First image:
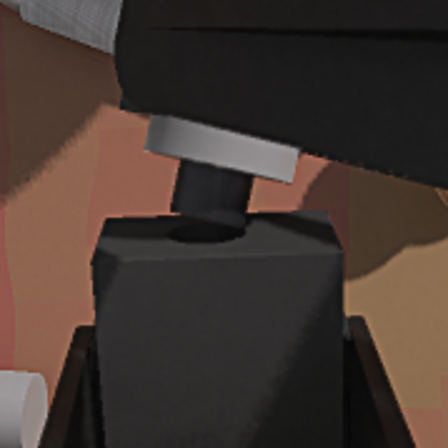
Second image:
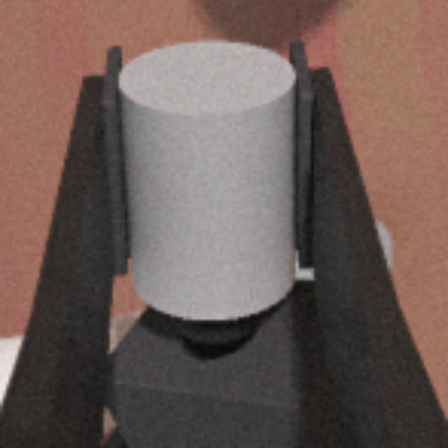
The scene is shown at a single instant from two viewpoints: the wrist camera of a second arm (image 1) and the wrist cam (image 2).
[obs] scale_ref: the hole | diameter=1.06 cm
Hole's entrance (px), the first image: [206, 233]
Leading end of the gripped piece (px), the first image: [206, 220]
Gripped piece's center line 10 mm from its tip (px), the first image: [222, 143]
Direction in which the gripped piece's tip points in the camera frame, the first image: [-0.22, 0.96, 0.17]
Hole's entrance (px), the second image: [220, 330]
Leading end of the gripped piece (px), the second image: [214, 321]
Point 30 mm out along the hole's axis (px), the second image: [125, 133]
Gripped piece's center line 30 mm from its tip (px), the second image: [207, 99]
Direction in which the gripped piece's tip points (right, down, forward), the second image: [0.03, 0.87, 0.49]
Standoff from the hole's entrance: 1.8 mm
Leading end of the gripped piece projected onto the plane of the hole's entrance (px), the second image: [220, 332]
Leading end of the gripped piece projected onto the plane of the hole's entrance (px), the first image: [206, 233]

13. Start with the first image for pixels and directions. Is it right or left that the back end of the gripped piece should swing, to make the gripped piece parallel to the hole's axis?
Left

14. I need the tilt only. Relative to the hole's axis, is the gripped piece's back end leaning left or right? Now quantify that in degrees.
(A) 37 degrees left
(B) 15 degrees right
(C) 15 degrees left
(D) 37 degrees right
B

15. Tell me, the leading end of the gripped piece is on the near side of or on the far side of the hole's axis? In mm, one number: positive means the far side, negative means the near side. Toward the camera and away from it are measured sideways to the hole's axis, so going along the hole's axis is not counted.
-0.3

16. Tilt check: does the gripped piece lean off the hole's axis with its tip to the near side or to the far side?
Near side

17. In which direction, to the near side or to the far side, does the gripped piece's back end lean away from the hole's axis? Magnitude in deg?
Far side, 13 degrees

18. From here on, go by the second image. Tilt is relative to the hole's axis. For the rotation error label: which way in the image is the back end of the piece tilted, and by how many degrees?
Right, 20°

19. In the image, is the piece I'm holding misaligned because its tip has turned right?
No

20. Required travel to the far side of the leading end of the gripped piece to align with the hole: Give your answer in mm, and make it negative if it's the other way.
+0.3

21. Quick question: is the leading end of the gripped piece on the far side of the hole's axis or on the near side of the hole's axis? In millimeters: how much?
Near side, 0.3 mm
